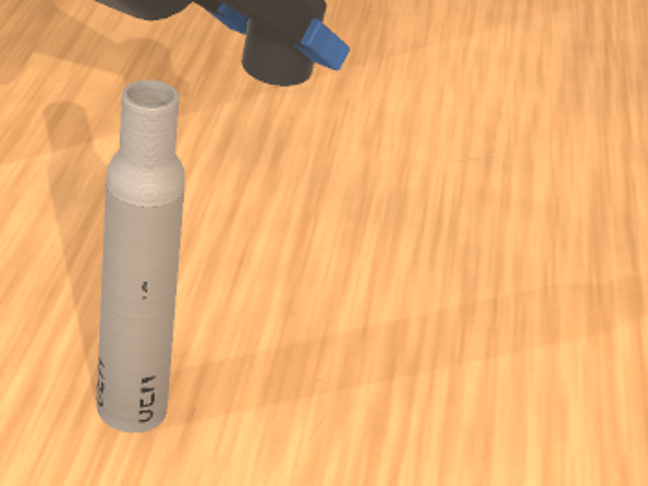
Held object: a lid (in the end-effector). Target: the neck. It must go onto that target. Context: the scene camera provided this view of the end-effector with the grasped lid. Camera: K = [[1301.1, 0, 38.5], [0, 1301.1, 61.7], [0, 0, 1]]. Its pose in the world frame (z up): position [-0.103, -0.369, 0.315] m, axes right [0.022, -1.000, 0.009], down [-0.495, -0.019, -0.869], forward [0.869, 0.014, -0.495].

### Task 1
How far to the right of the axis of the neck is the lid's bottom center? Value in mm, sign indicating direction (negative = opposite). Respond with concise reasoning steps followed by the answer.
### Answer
Bottom at (276, 66), neck at (150, 93)
Gap along the axis ≈ 7.1 mm
Pushed straight on, it lands at (274, 88)
Its miss has a component of 122.5 px right
Scale that way ≈ 3.67 px/mm
Offset = 122.5 / 3.67 = 33.4 mm
Answer: 33.4
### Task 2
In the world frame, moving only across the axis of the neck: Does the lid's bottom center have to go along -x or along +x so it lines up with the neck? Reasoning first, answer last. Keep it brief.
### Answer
Move right ≈ -33.4 mm, along [-0.14, -0.99, 0.00]
Move to the far side ≈ -8.6 mm, along [0.99, -0.14, 0.00]
x: -33.4 × -0.14 + -8.6 × 0.99 = -3.8 mm
Answer: -x
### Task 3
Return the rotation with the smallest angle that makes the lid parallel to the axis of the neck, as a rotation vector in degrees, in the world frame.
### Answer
[-3, 4, 0]
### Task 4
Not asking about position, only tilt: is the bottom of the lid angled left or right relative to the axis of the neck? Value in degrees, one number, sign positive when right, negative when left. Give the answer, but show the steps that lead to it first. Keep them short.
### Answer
Bottom at (276, 66)
10 mm back along its center line: (282, 35)
If it were straight, that would be at (280, 34)
The difference has a component of 2.3 px right
At about 3.77 px/mm, that's 2.3 / 3.77 = 0.6 mm
Its back end leans asin(0.6 / 10) = 3° that way, so its bottom points left
Answer: -3
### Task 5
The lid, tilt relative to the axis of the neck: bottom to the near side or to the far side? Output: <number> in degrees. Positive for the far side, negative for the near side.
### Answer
4
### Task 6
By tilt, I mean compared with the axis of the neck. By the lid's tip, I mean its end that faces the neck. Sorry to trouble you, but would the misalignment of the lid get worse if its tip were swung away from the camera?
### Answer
Yes
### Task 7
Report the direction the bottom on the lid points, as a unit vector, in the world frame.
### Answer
[0.07, 0.05, -1.00]
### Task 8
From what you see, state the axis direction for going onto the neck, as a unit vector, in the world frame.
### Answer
[0.00, 0.00, -1.00]
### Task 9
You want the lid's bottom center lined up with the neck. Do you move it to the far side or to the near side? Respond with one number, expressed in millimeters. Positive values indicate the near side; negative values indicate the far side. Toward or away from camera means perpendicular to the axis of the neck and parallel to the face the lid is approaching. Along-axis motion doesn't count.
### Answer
8.6
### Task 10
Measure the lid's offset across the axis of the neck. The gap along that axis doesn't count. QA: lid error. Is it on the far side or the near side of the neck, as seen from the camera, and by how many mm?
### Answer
Far side, 8.6 mm
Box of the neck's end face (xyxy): [122, 79, 179, 109]
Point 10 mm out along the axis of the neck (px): (152, 62)
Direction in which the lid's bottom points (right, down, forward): [-0.06, 0.83, 0.55]
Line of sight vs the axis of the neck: 59°
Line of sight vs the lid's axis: 57°
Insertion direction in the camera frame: [-0.01, 0.87, 0.50]
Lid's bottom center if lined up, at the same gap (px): (152, 71)
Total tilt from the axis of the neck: 5°
